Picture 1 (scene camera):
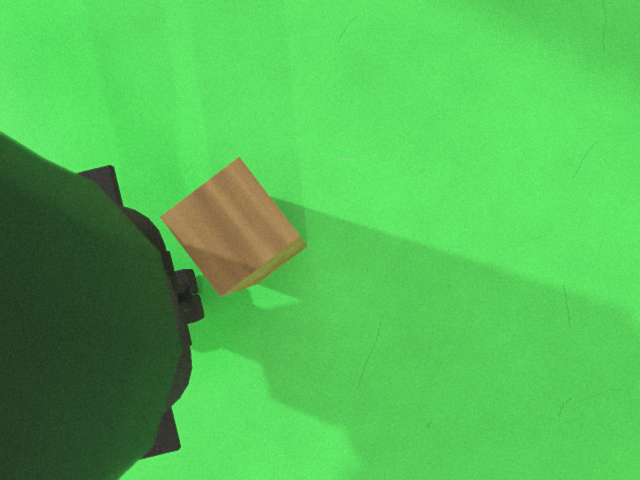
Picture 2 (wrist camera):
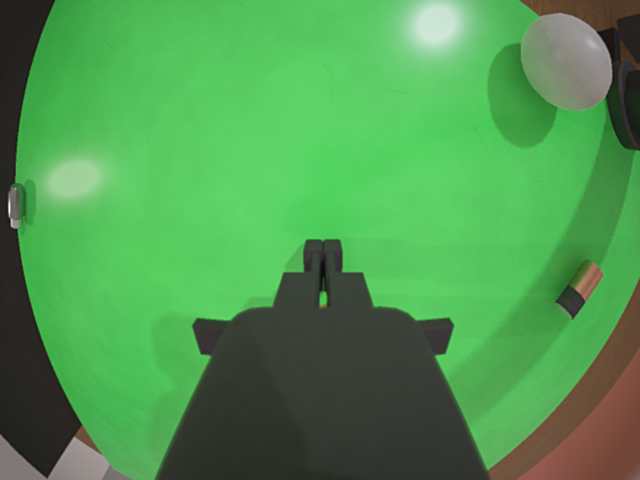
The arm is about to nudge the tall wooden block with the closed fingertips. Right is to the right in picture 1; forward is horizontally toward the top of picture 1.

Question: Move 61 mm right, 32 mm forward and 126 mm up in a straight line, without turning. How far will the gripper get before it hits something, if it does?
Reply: About 18 mm
